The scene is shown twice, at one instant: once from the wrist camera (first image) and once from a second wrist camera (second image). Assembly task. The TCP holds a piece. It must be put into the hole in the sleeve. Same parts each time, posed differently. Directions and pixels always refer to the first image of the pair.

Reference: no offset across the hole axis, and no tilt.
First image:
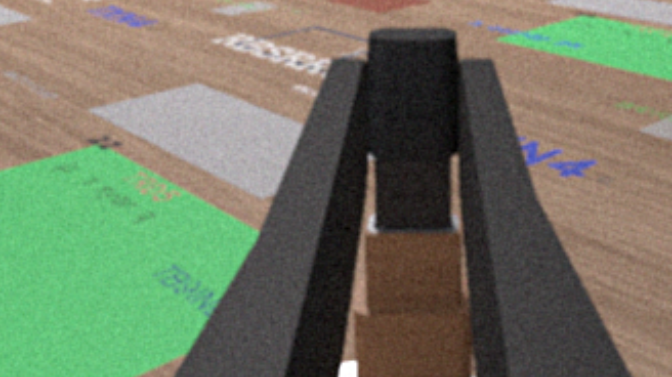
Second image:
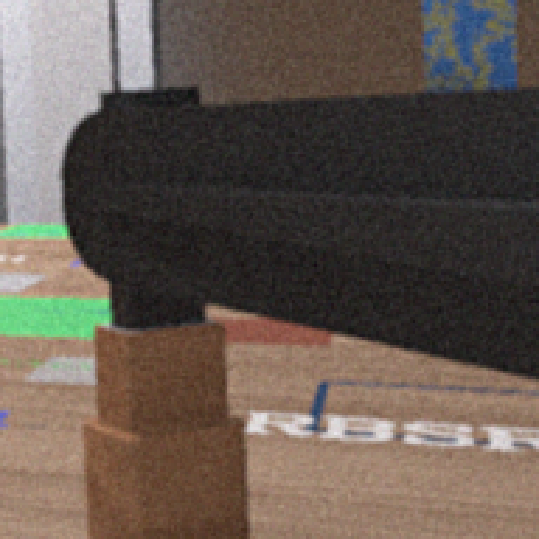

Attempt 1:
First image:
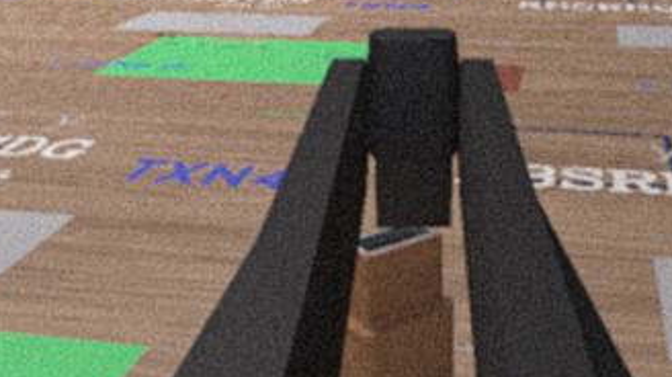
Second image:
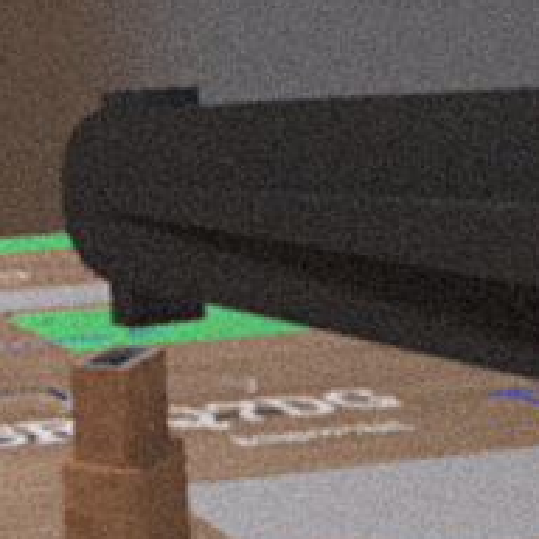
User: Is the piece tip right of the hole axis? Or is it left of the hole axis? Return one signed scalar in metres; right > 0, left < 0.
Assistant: 0.003
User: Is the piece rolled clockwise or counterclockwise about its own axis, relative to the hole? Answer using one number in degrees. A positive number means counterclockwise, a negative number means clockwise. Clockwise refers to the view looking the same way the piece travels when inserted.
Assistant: -32
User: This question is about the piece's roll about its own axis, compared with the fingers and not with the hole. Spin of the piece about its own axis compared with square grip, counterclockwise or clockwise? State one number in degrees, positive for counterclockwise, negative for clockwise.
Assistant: 3
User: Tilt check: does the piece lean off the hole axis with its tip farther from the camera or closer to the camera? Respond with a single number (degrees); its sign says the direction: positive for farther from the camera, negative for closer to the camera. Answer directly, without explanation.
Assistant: 1
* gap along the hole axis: 0.005 m

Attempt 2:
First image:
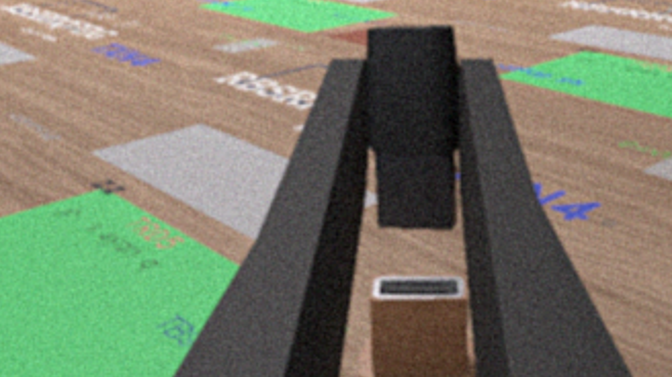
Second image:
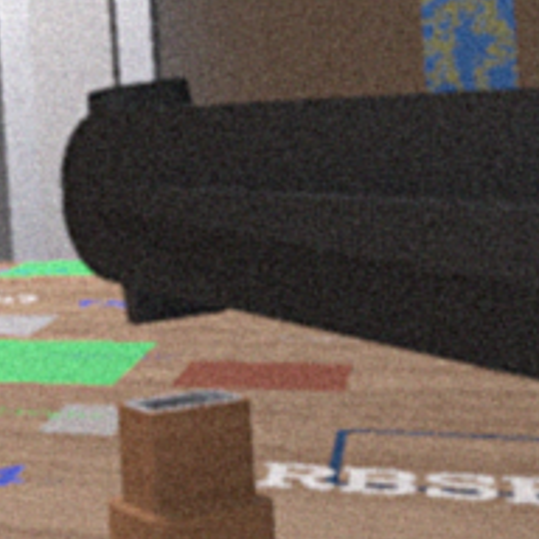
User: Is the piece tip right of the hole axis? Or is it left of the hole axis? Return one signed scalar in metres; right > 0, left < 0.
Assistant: 0.000
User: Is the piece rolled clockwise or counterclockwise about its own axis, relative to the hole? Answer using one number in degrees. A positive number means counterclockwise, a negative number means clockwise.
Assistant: -13
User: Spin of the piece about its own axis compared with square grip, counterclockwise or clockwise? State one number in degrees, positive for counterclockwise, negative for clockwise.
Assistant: -13
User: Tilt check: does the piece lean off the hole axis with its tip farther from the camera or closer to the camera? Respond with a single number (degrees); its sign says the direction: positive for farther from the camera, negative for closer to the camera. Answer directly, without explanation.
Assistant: -8
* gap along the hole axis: 0.011 m

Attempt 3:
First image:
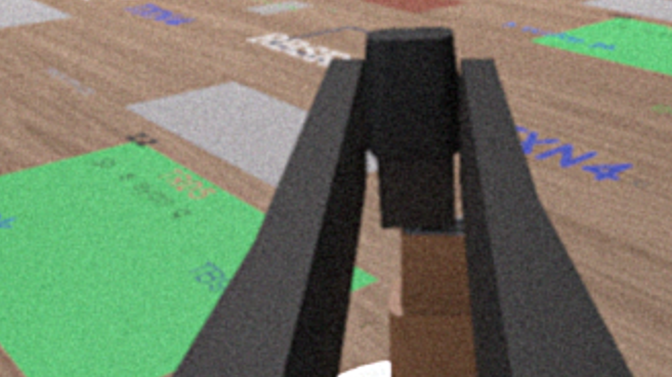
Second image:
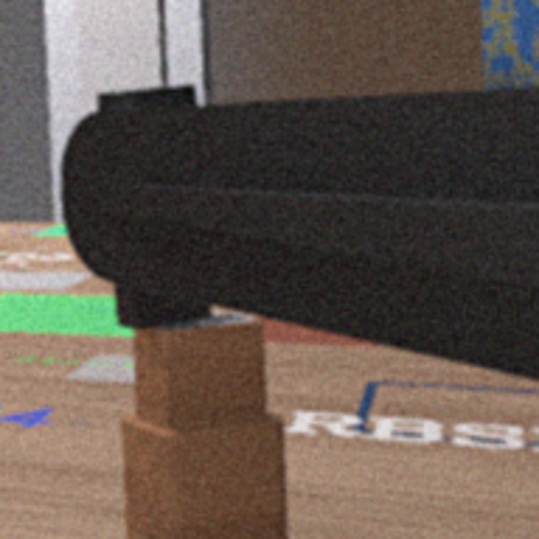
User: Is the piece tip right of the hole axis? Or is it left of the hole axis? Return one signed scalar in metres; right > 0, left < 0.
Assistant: -0.005
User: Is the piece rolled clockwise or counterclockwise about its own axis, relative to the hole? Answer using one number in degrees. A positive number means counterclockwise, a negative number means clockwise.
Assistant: 2
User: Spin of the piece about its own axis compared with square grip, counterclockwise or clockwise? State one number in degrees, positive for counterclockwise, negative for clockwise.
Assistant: 0
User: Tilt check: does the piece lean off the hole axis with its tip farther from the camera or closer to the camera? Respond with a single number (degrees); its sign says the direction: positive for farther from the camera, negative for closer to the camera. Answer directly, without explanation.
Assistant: 0
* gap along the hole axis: 0.000 m
